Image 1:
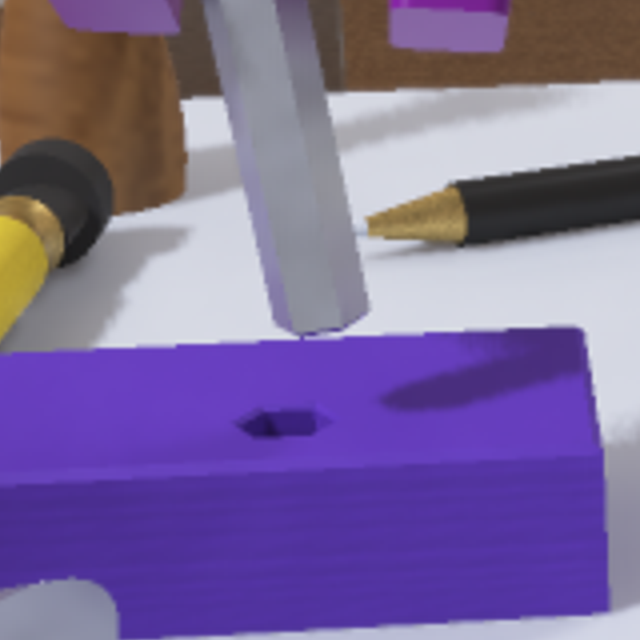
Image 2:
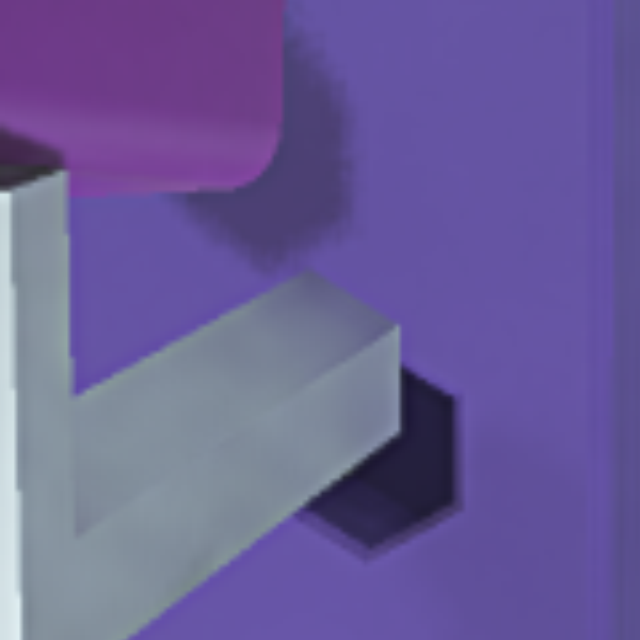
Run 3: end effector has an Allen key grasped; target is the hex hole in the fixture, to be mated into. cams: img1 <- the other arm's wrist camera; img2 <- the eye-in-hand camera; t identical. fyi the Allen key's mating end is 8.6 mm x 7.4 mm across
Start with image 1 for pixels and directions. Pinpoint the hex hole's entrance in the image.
(286, 420)
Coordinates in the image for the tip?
(323, 322)
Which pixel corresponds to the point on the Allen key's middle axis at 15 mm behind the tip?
(288, 157)
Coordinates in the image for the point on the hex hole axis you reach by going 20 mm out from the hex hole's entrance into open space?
(267, 201)
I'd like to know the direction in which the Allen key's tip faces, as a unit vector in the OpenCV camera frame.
[0.15, 0.92, 0.37]
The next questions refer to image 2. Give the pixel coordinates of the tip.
(313, 371)
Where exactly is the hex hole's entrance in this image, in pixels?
(366, 449)
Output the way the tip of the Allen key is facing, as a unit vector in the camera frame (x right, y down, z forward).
[0.40, -0.22, 0.89]
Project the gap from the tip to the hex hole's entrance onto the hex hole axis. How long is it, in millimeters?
9.1 mm
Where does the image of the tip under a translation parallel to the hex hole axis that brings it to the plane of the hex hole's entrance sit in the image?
(378, 356)
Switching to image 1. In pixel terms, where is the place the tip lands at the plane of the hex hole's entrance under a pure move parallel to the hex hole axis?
(331, 419)
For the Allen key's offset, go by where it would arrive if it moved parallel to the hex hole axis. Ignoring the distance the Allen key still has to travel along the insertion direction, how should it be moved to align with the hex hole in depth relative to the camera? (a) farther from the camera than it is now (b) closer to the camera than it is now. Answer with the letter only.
a
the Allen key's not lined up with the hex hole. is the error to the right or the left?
to the right
